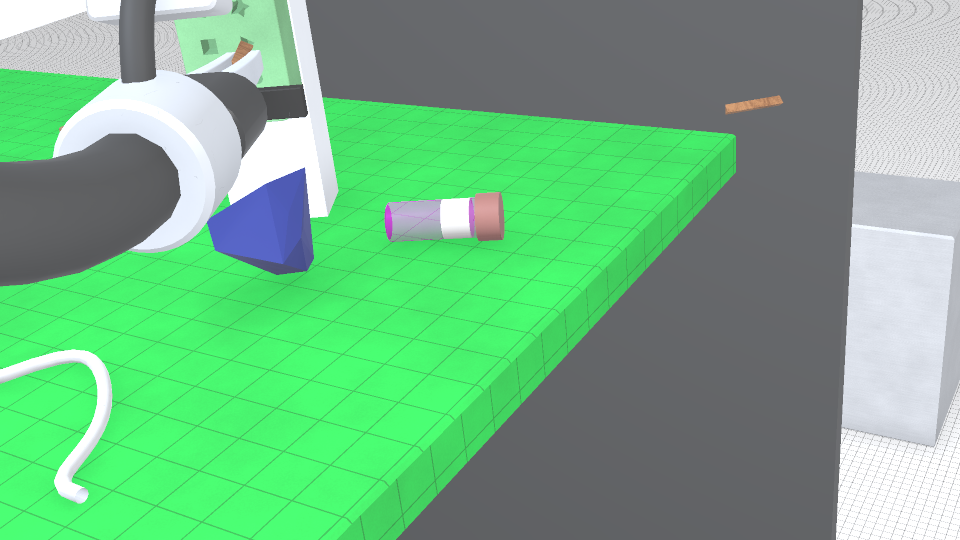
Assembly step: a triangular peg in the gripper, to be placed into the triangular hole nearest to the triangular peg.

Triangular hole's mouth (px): (246, 43)
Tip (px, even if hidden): (246, 46)
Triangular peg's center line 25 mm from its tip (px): (240, 58)
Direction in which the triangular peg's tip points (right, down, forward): [-0.07, -0.46, 0.89]
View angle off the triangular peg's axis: 16.9 deg
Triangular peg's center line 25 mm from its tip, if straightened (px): (235, 59)
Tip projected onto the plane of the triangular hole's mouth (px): (248, 42)
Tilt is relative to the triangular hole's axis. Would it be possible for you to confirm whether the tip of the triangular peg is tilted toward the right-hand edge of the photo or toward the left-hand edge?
It is tilted toward the left-hand edge.
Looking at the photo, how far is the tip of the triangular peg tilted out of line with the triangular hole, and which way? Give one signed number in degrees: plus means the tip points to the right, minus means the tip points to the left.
-6.7°
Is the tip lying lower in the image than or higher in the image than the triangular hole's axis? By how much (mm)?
Higher, 0.4 mm
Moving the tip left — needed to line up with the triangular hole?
Yes
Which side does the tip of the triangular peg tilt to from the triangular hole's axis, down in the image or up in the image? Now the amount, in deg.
Down, 0.1 deg
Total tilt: 6.7 deg
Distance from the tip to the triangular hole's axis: 1.7 mm
